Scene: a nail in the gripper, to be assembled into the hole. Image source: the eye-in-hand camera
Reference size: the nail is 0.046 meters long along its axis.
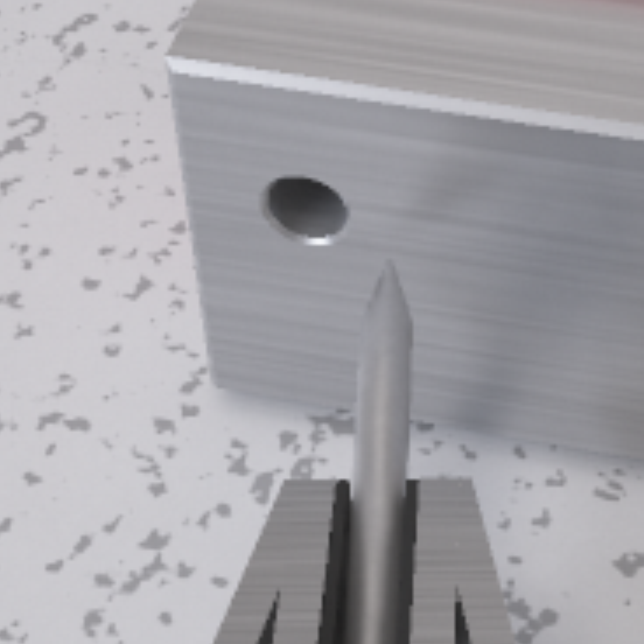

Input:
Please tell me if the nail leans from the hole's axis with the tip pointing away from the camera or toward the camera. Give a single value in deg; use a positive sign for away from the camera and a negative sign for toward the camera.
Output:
-3

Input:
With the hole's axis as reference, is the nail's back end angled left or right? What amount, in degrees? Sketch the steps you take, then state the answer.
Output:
Tip at [389, 261]
30 mm back along its center line: [375, 585]
If it were straight, that would be at [286, 552]
The difference has a component of 96.5 px right
At about 13.79 px/mm, that's 96.5 / 13.79 = 7.0 mm
Its back end leans asin(7.0 / 30) = 13° that way, so its tip points left
Answer: 13° right

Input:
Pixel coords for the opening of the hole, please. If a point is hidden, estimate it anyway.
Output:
[305, 211]

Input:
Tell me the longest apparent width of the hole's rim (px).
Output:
84

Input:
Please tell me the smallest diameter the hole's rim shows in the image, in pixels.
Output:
56

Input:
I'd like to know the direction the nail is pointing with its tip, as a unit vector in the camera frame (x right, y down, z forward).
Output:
[-0.01, -0.76, 0.65]

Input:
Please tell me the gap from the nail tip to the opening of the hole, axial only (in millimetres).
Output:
2.2

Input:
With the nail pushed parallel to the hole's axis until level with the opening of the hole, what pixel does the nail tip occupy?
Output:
[395, 242]
